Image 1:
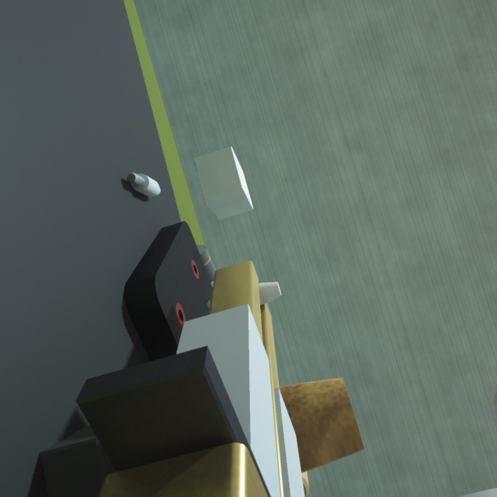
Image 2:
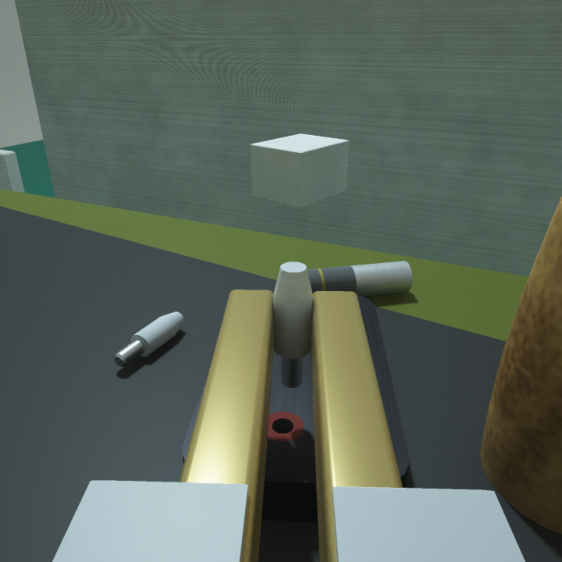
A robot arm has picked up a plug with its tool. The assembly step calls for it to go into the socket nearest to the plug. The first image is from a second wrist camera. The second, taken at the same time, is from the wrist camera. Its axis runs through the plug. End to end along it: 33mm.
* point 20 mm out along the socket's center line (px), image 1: [223, 303]
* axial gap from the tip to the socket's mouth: 11.5 mm
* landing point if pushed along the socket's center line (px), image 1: [183, 316]
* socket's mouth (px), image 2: [282, 426]
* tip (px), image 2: [291, 383]
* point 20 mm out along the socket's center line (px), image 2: [283, 363]
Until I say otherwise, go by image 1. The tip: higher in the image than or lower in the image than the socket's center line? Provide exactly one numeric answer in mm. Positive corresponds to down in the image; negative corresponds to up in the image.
0.6
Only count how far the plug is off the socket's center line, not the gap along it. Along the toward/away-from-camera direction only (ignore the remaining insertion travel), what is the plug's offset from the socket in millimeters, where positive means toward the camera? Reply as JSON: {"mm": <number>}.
{"mm": -3.8}
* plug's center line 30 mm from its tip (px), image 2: [293, 279]
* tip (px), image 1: [207, 309]
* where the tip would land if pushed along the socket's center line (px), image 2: [291, 418]
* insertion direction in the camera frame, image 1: [-0.95, 0.29, 0.10]
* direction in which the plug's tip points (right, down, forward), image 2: [0.00, 0.90, 0.44]
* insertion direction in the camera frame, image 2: [0.00, 0.90, 0.44]
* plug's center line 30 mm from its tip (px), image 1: [272, 290]
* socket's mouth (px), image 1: [180, 315]
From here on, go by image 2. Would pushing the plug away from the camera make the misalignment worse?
Yes
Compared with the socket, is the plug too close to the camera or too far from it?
Too far
